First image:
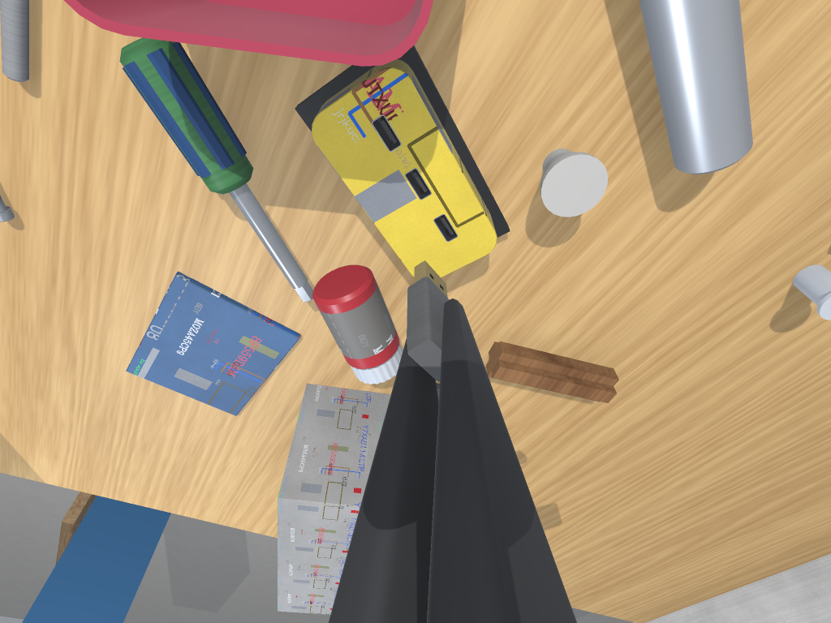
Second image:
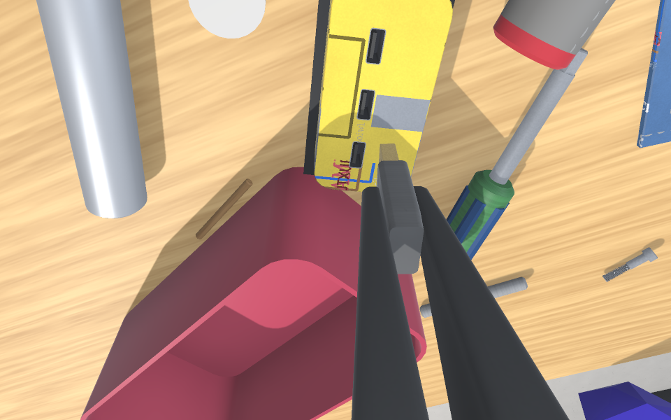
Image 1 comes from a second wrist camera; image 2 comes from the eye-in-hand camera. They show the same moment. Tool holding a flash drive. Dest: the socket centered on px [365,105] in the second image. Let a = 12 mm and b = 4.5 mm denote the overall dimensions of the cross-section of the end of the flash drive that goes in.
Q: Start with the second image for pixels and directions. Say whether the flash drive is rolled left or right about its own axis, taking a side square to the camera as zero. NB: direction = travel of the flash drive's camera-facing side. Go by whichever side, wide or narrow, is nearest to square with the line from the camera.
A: Right
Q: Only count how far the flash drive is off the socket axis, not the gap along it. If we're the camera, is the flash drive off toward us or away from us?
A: toward us
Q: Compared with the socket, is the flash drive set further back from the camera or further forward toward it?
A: Further forward
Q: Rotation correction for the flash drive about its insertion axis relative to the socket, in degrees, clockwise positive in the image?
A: +7
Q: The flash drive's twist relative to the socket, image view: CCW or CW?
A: CCW
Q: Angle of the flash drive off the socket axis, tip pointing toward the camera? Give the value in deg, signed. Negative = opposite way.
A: 0
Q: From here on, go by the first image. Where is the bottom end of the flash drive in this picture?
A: (430, 275)
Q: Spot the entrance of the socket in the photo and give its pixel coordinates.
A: (418, 184)
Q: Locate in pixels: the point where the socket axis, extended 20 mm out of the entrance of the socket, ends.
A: (418, 205)
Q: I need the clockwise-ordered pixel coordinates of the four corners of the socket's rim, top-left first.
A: (405, 174), (415, 168), (431, 193), (420, 199)
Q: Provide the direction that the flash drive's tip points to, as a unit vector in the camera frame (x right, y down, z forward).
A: [0.00, -0.63, 0.77]
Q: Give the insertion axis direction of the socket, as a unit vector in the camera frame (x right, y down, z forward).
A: [0.00, -0.63, 0.77]
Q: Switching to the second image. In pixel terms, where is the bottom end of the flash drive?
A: (386, 160)
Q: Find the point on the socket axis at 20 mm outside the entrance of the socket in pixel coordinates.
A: (369, 127)
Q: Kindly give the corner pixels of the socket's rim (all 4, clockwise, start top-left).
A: (361, 89), (374, 90), (369, 119), (357, 118)
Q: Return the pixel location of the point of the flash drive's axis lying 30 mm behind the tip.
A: (399, 224)
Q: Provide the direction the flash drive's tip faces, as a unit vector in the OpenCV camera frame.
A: [-0.02, -0.61, 0.80]
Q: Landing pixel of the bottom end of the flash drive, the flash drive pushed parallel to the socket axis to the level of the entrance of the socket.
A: (371, 85)
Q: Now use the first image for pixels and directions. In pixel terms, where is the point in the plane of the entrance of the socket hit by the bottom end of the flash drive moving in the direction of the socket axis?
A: (426, 201)
